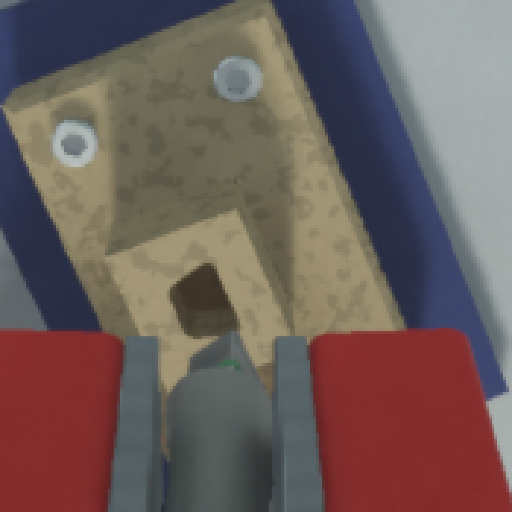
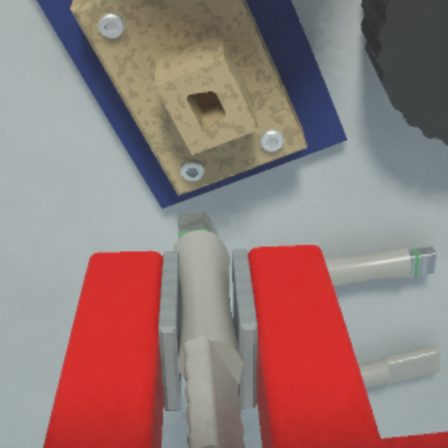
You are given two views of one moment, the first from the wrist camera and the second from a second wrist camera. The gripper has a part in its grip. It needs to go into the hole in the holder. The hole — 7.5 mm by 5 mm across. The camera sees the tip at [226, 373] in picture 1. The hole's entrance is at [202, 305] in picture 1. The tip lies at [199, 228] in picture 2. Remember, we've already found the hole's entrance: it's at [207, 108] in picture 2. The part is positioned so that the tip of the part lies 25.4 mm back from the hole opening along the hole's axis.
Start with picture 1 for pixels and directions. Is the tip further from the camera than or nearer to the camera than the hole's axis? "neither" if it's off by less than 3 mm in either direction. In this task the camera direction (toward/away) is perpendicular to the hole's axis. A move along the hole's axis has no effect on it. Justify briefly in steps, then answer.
Picture 1: tip at [226, 373], hole at [202, 305]
Picture 2: tip at [199, 228], hole at [207, 108]
Let g be the gap along the axis, d the offset away from picture 1's camera, and s the offset to the right in picture 1
s ≈ 2.0 mm
In picture 1 it looks 4.9 mm out along the axis: 0.38 g + 0.93 d - 0.02 s = 4.9
In picture 2 it looks 17.1 mm out along the axis: 0.5 g - 0.86 d - 0.02 s = 17.1
Solving: g = 25.5 mm, d = -5.1 mm
=> nearer

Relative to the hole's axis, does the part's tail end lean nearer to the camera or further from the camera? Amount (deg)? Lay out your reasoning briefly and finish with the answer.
If it were straight, the part would be seen about 25° from end-on
It's seen about 30° from end-on
Its tail end leans 30 - 25 = 5° further from the camera, so its tip points nearer to the camera
=> 5° further

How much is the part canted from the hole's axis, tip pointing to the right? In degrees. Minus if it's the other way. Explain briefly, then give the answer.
Tip at [226, 373]
10 mm back along its center line: [222, 448]
If it were straight, that would be at [228, 438]
The difference has a component of 5.7 px to the left
At about 15.77 px/mm, that's 5.7 / 15.77 = 0.4 mm
Its tail end leans asin(0.4 / 10) = 2° that way, so its tip points to the right
=> +2
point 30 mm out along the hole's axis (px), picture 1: [197, 465]
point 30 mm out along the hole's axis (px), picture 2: [213, 220]
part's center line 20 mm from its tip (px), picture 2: [207, 321]
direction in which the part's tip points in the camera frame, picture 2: [-0.03, -0.49, 0.87]
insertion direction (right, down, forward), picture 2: [0.00, -0.56, 0.83]
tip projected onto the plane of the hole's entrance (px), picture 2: [196, 134]
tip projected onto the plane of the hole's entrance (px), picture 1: [224, 254]

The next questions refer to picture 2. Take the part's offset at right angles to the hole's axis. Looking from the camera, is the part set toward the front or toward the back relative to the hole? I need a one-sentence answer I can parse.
It is set toward the back.

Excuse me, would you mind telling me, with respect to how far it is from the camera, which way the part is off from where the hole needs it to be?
Too far from the camera
